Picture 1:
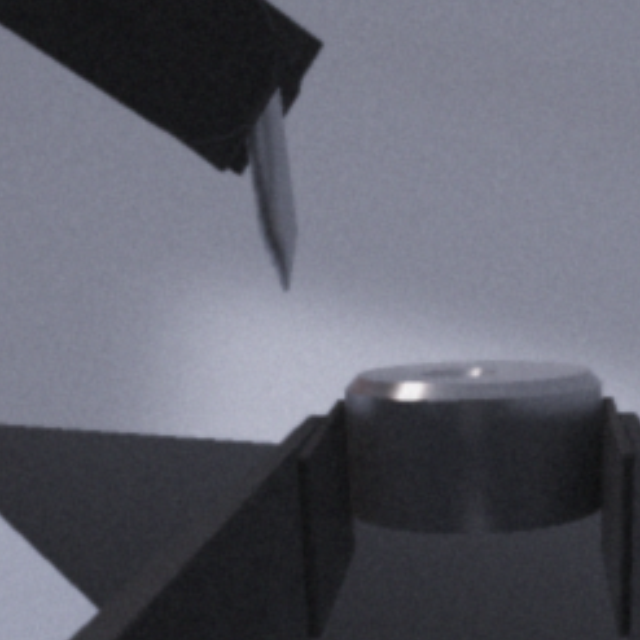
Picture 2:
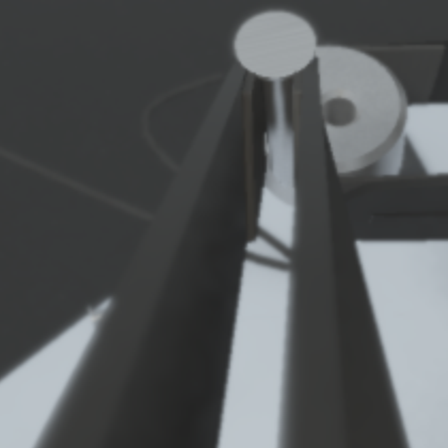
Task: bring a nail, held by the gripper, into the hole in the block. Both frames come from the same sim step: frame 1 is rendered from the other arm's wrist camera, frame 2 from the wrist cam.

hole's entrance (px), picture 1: [457, 372]
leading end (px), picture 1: [286, 292]
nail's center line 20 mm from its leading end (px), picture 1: [266, 145]
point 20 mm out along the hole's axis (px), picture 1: [452, 216]
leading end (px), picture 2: [286, 185]
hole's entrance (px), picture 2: [339, 108]
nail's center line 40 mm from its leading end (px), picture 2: [277, 64]
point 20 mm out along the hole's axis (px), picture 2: [340, 47]
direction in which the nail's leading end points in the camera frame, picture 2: [0.00, 0.53, 0.85]
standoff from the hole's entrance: 11 mm
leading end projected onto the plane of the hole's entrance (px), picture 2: [287, 214]
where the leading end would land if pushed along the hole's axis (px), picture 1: [291, 367]
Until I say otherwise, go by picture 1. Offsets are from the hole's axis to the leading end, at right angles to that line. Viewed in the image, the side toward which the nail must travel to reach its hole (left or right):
Right
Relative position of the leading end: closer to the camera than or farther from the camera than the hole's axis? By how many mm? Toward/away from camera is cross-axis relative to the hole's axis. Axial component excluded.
farther, 16 mm
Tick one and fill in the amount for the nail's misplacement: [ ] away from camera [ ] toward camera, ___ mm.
Away from camera, 16 mm
